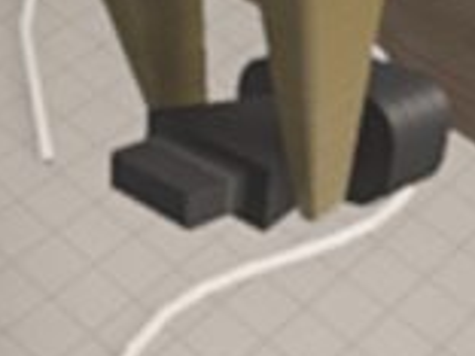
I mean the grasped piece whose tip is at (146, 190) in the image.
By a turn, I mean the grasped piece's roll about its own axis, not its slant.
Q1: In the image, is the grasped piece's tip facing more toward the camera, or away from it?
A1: Toward
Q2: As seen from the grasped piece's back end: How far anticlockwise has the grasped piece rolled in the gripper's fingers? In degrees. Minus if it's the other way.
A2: 4
